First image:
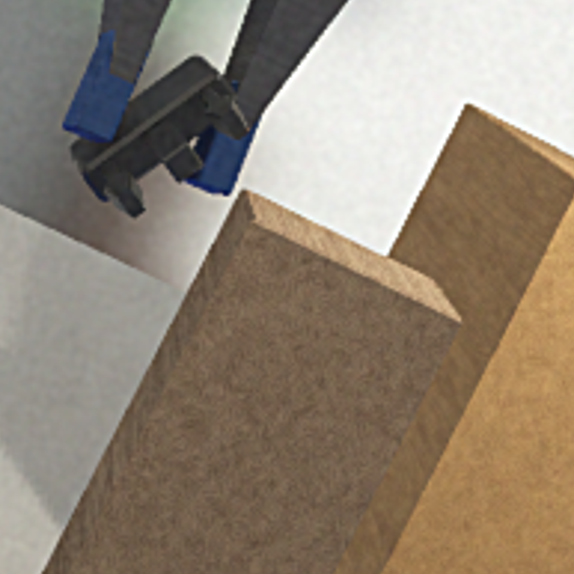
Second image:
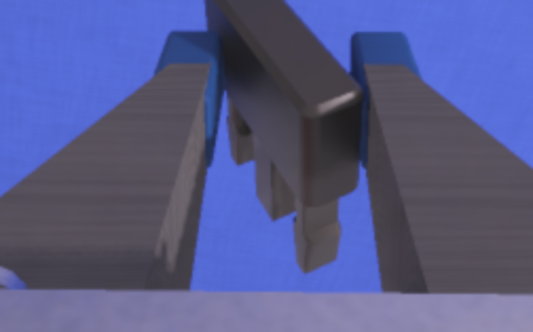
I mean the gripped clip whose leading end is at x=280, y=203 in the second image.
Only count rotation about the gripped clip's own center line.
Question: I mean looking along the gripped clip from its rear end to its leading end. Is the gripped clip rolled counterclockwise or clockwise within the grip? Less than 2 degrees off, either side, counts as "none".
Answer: Counterclockwise
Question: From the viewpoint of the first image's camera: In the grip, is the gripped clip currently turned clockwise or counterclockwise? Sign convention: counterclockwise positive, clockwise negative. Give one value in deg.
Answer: -28
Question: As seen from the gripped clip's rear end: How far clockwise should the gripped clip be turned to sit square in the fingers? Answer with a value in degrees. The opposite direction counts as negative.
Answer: 28
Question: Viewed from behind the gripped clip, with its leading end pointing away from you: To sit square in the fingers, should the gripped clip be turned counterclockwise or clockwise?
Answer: Clockwise
